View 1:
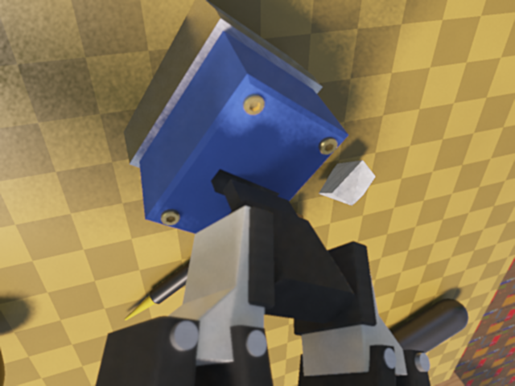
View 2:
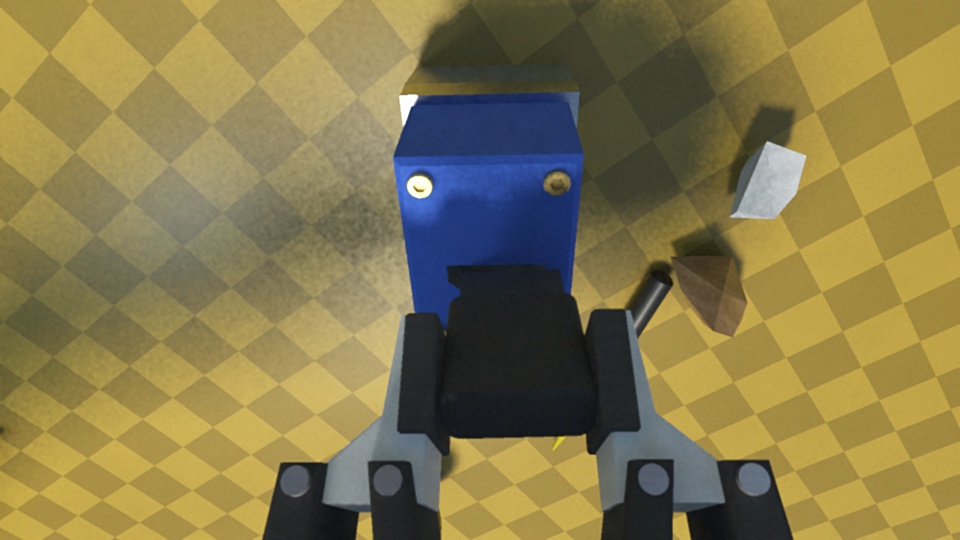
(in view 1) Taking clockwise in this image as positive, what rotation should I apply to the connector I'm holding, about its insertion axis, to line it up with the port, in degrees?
+2°
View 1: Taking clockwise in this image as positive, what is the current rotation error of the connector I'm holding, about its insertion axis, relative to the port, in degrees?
-2°
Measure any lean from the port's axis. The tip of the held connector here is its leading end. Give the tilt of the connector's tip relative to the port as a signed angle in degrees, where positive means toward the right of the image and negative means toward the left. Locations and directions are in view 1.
-4°
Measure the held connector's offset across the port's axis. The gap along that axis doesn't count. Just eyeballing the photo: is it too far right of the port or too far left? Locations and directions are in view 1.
It's too far right.
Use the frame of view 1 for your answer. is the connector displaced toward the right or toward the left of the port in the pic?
toward the right
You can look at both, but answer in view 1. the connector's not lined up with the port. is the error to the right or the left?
to the right
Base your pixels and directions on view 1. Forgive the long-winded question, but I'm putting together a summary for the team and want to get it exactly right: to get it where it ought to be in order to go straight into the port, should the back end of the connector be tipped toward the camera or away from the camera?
Away
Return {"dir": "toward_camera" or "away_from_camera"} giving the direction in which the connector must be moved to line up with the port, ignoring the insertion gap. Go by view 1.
{"dir": "toward_camera"}
